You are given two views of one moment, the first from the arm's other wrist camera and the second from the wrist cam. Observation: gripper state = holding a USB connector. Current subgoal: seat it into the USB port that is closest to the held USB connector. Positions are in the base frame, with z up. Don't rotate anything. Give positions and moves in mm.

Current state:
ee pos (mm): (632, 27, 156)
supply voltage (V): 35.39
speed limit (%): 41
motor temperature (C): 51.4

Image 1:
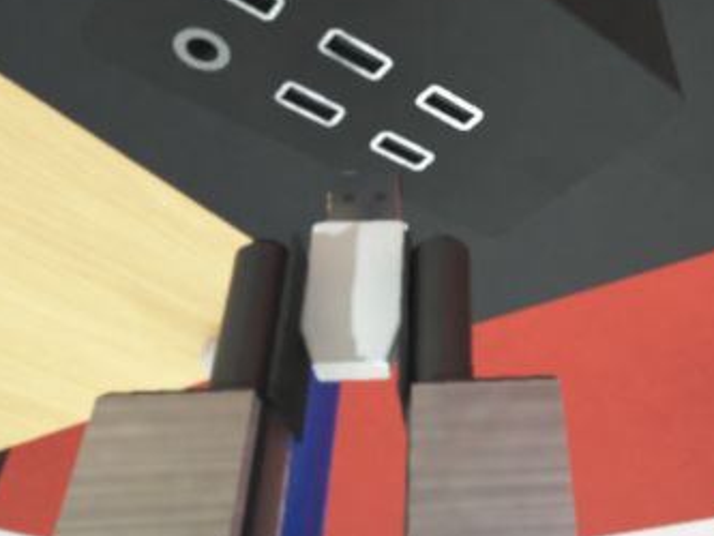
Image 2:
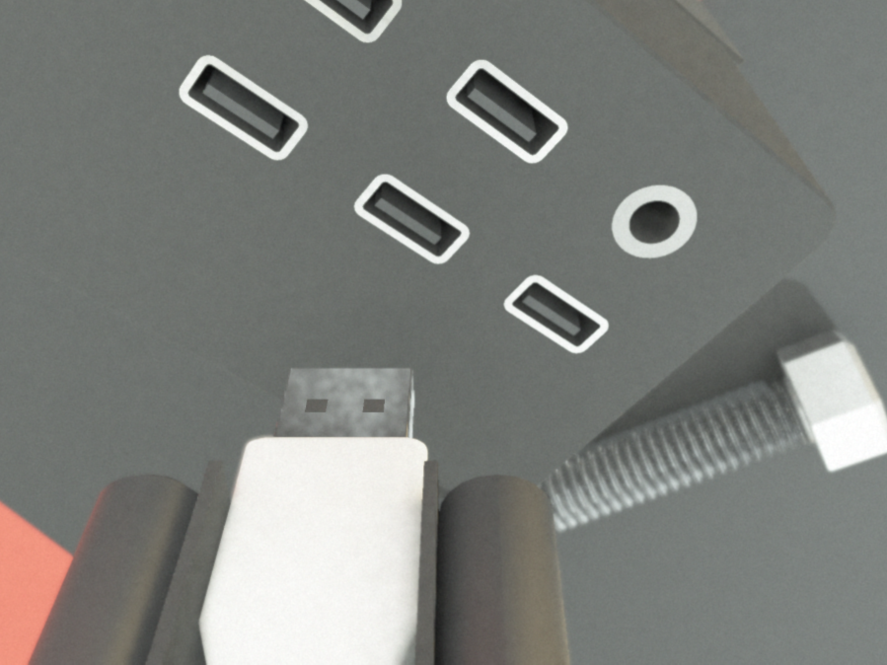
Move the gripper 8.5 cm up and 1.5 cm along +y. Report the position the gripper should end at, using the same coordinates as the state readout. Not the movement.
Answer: (632, 42, 241)
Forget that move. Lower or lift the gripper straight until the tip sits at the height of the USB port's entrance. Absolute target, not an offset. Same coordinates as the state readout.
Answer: (632, 27, 123)
